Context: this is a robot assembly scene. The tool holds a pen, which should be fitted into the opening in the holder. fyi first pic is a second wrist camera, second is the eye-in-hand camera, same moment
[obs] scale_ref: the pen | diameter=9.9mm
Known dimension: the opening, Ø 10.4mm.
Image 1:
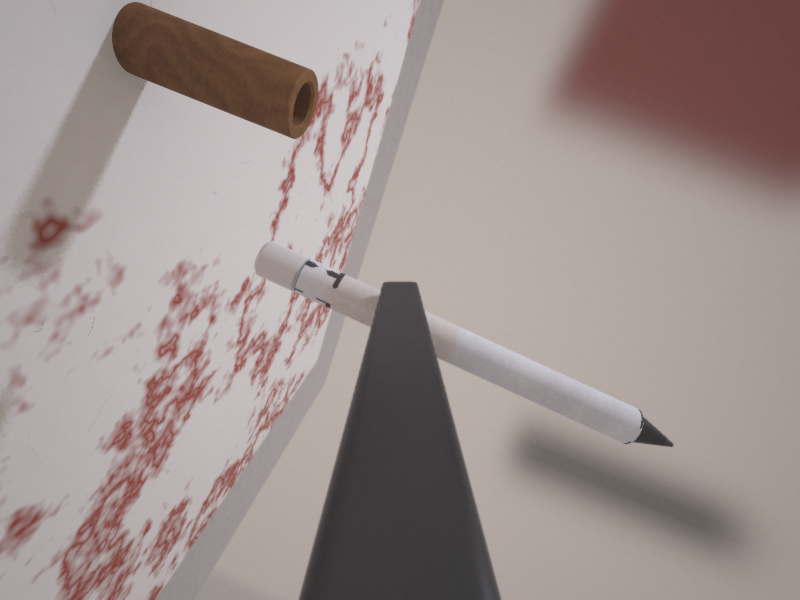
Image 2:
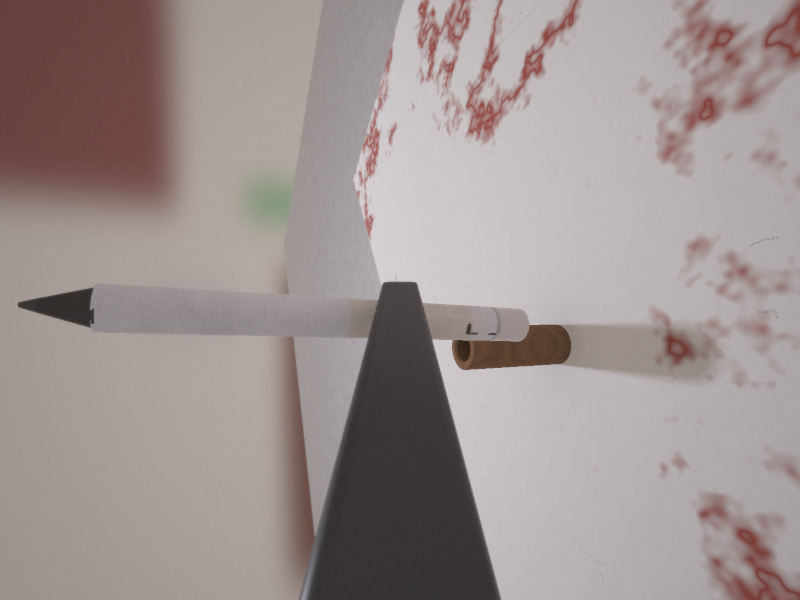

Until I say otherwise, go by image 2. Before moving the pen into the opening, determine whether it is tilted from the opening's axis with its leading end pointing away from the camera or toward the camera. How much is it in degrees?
2 degrees away

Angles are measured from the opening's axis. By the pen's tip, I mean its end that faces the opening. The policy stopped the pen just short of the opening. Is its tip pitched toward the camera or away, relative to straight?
Its tip is pitched away from the camera.

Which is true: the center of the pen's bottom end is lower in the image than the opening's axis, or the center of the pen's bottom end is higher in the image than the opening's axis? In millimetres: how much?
7.2 mm higher

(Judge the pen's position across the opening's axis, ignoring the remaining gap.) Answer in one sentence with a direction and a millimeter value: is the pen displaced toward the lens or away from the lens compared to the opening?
It is displaced 39.1 mm toward the lens.

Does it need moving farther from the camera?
Yes.

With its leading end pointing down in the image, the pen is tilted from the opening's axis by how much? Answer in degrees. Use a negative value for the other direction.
3
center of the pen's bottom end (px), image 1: [262, 256]
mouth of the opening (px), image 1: [304, 105]
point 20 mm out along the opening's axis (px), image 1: [377, 134]
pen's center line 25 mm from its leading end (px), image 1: [347, 296]
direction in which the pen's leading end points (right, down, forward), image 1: [-0.91, -0.42, 0.00]
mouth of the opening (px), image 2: [462, 348]
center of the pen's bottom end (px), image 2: [520, 325]
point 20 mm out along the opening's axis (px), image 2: [415, 349]
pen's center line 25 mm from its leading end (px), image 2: [449, 322]
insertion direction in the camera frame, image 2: [0.92, 0.01, 0.38]
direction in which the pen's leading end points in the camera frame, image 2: [0.91, 0.06, 0.41]
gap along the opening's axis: 2.4 mm
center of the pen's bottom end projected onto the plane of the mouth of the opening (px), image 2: [526, 324]
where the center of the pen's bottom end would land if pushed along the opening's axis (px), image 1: [253, 253]
